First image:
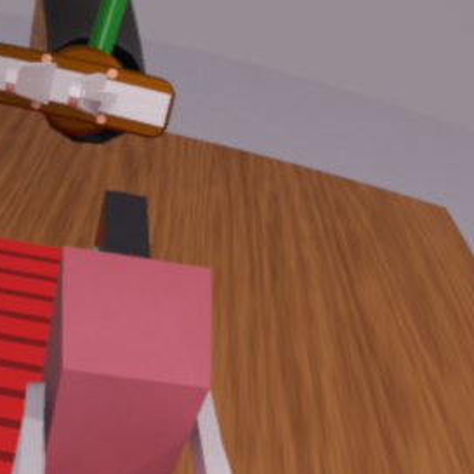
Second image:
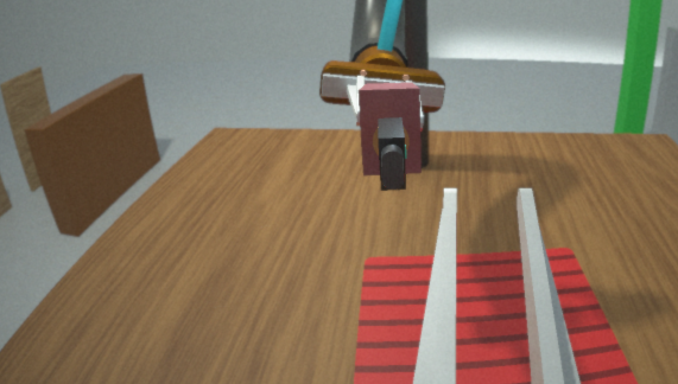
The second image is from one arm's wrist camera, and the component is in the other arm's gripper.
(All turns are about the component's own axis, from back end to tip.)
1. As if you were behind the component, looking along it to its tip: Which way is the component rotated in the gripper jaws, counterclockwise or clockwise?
Clockwise

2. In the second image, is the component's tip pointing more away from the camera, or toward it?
Toward

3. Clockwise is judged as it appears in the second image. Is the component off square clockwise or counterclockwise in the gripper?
Counterclockwise

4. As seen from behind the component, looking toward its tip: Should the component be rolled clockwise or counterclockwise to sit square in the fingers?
Counterclockwise
